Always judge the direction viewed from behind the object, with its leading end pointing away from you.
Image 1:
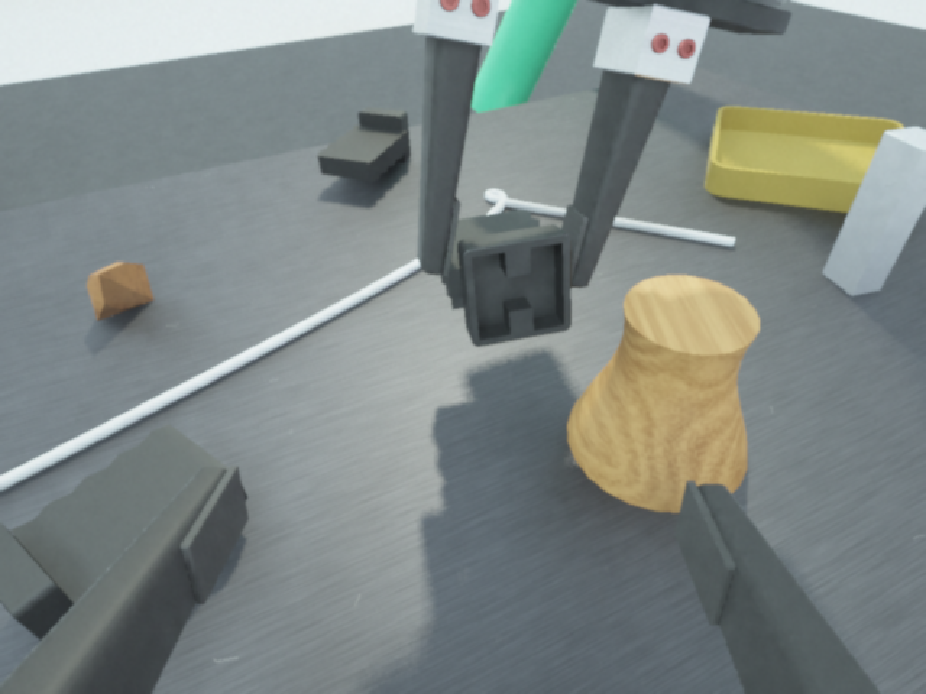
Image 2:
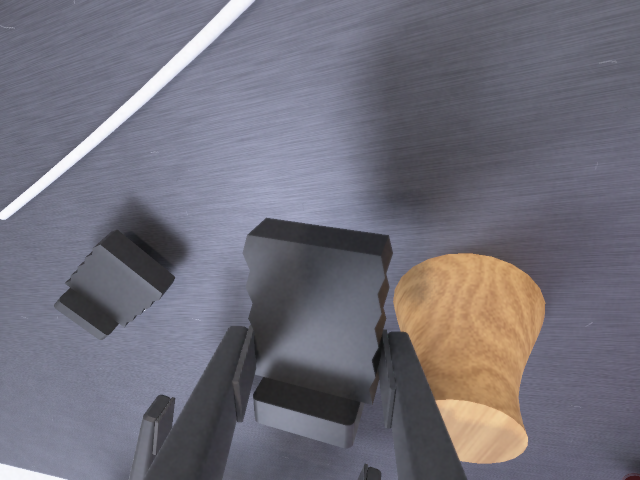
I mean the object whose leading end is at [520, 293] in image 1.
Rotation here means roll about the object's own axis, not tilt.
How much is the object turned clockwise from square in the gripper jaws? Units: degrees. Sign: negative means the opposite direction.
15.6
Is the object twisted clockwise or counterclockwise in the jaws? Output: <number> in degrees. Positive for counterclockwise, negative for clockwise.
-15.6
